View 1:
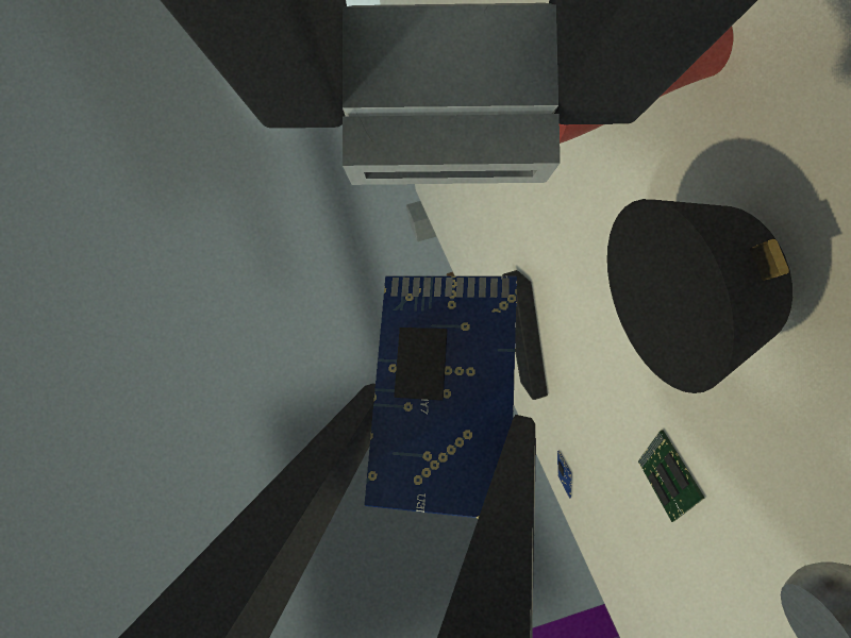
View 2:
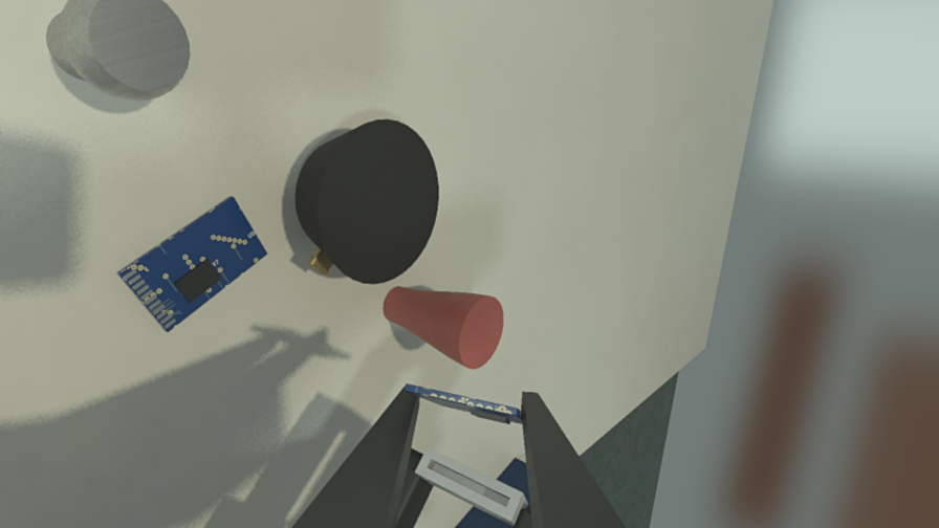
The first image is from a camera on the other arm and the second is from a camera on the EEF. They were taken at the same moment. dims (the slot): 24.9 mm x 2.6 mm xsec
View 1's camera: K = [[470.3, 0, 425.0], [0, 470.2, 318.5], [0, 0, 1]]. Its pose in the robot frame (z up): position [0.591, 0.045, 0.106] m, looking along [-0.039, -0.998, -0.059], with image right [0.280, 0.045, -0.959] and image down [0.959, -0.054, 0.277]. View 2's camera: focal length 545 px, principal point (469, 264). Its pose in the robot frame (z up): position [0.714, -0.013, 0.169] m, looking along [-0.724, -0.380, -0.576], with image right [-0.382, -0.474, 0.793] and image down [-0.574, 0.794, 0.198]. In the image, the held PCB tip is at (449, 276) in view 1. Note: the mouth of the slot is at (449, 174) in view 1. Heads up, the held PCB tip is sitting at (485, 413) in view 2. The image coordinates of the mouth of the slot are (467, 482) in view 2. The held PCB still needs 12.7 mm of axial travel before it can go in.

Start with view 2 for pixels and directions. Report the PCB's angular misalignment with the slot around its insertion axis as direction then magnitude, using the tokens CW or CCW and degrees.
CCW 11
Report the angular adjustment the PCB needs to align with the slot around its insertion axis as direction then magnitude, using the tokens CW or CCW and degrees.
CW 11
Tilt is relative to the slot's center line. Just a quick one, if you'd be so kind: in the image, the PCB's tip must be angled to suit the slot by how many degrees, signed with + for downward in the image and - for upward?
+11°
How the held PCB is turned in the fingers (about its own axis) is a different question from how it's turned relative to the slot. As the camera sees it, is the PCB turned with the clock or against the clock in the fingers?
with
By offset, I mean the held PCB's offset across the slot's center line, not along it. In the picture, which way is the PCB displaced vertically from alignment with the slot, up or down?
Up
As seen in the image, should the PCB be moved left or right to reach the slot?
Left
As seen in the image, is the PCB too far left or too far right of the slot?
Too far right
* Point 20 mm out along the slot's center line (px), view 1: (451, 310)
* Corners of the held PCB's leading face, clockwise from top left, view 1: (385, 275), (516, 275), (516, 278), (387, 278)
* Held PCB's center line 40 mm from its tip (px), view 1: (435, 511)
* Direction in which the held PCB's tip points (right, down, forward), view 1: [0.07, -0.97, 0.23]
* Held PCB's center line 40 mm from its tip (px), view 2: (459, 399)
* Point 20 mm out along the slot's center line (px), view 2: (455, 469)
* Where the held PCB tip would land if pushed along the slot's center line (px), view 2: (490, 424)
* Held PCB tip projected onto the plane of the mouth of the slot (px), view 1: (449, 208)
